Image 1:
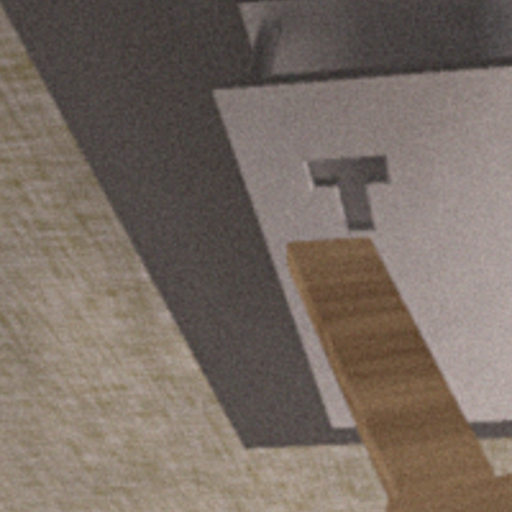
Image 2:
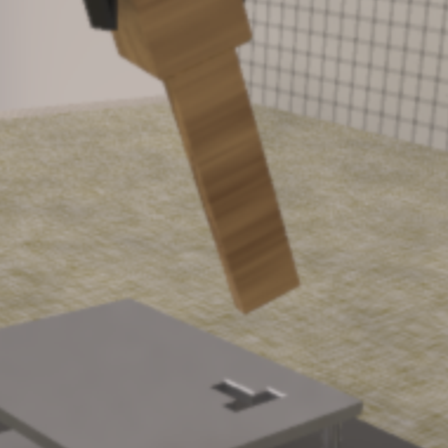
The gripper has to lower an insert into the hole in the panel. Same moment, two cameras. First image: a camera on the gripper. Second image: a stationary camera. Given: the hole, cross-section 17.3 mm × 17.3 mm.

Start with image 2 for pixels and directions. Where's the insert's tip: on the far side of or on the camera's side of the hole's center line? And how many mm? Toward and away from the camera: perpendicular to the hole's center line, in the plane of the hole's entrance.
camera's side, 1 mm
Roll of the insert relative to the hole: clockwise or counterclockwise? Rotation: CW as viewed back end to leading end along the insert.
clockwise
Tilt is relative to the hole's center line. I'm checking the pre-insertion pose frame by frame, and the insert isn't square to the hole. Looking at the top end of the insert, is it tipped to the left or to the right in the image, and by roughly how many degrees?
To the left, about 17°
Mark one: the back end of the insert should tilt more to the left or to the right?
right
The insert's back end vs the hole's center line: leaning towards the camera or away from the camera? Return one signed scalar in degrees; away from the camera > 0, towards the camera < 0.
-15
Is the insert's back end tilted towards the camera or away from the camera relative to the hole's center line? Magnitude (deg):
towards, 15°
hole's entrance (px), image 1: [353, 197]
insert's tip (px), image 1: [328, 277]
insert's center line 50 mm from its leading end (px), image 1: [411, 456]
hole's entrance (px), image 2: [238, 392]
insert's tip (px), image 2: [257, 287]
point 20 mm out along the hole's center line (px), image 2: [241, 323]
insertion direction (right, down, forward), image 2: [-0.05, 0.90, 0.43]
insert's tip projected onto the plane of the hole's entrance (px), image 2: [251, 394]
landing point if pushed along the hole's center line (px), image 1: [340, 185]
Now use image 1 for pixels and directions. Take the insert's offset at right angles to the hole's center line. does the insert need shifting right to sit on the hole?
yes
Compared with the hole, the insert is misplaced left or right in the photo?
Left
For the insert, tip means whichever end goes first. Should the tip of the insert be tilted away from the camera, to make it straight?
No
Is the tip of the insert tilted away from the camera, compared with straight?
Yes
